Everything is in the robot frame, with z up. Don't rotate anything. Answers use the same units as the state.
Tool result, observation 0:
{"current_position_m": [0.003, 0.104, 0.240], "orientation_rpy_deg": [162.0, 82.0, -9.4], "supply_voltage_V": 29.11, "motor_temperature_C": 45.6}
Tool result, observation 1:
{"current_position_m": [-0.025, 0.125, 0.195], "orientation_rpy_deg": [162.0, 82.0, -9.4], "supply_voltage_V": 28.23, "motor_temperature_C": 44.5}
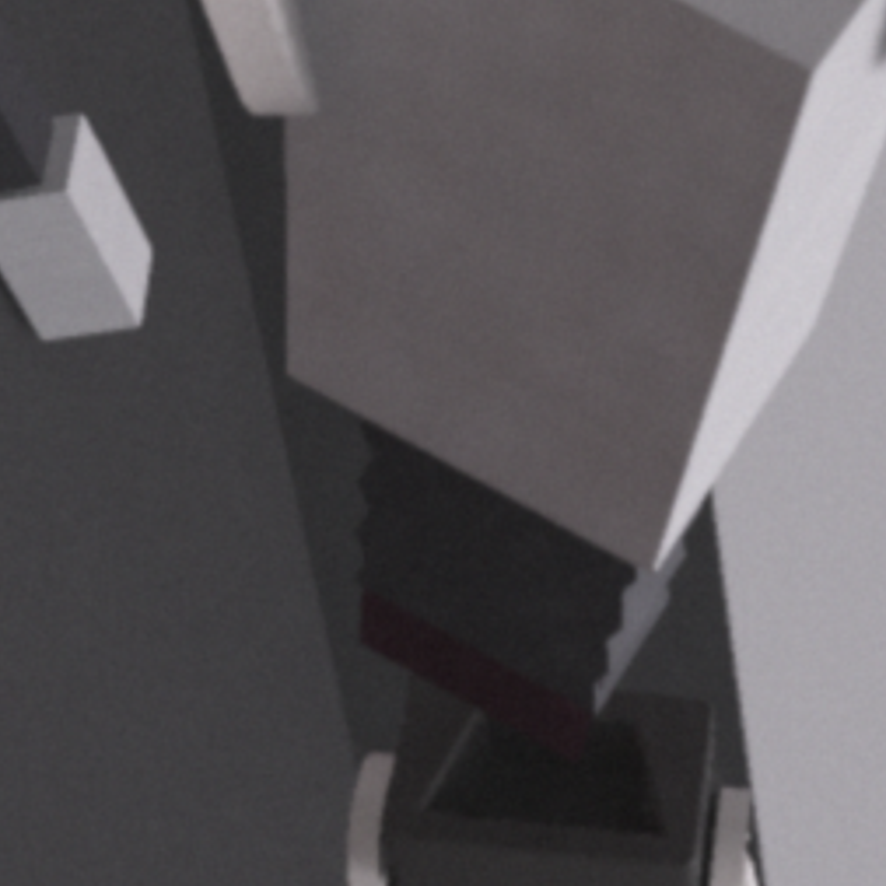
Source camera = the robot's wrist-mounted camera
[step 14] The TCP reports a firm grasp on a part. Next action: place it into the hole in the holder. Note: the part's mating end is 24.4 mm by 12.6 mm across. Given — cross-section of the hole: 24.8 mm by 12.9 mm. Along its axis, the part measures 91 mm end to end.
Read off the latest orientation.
[162.0, 82.0, -9.4]
